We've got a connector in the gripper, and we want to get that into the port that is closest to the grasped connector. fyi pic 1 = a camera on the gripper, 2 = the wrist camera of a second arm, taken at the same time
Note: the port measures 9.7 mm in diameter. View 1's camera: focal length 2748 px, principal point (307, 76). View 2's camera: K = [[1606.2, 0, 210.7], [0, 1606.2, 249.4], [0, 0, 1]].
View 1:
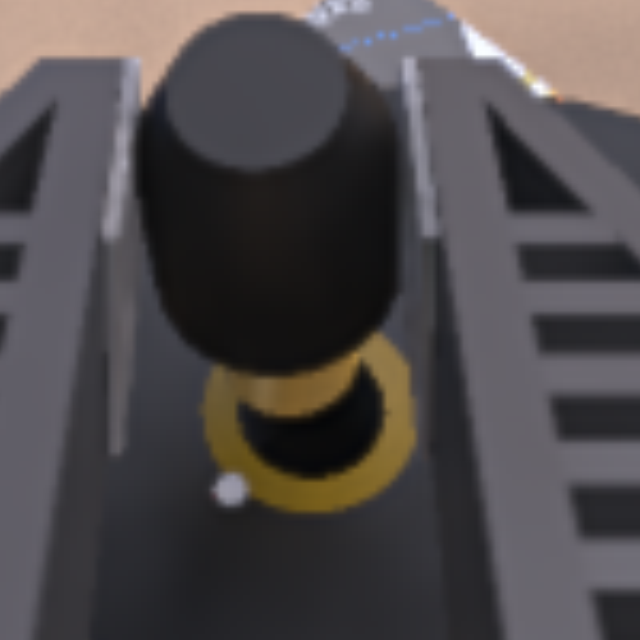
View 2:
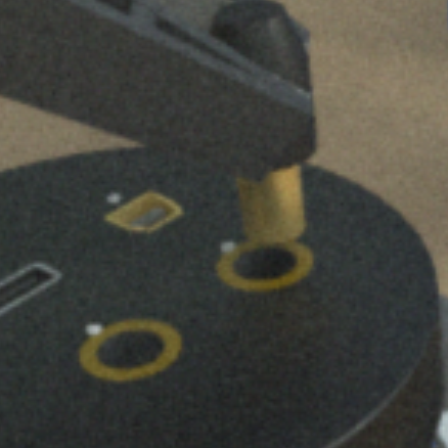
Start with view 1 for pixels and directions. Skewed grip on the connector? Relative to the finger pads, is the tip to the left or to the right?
right
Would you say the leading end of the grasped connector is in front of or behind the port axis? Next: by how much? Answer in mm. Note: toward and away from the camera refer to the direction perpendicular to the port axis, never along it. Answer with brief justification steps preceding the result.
View 1: tip at (290, 360), port at (311, 410)
View 2: tip at (275, 236), port at (264, 263)
Let g be the gap along the axis, d the offset away from view 1's camera, and s the offset to the right in view 1
s ≈ -1.4 mm
In view 1 it looks 3.2 mm out along the axis: 0.4 g + 0.91 d + 0.01 s = 3.2
In view 2 it looks 3.7 mm out along the axis: 0.85 g - 0.05 d - 0.52 s = 3.7
Solving: g = 3.6 mm, d = 1.9 mm
=> 1.9 mm behind
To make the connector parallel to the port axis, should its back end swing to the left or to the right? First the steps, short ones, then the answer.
Tip at (290, 360)
30 mm back along its center line: (261, 133)
If it were straight, that would be at (290, 130)
The difference has a component of 28.3 px to the left
At about 18.13 px/mm, that's 28.3 / 18.13 = 1.6 mm
Its back end leans asin(1.6 / 30) = 3° that way, so its tip points to the right
=> right
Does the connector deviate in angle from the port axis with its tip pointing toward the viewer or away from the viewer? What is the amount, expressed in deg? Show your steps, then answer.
If it were straight, the connector would be seen about 25° from end-on
It's seen about 25° from end-on
Its back end leans 25 - 25 = 0°
=> 0 degrees
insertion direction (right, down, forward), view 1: [0.00, 0.51, 0.86]
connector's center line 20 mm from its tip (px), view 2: (260, 111)
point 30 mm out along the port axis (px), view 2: (242, 79)
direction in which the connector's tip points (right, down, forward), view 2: [0.12, 0.87, 0.47]
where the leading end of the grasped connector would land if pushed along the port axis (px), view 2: (278, 257)
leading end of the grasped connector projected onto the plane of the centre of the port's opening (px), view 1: (290, 383)
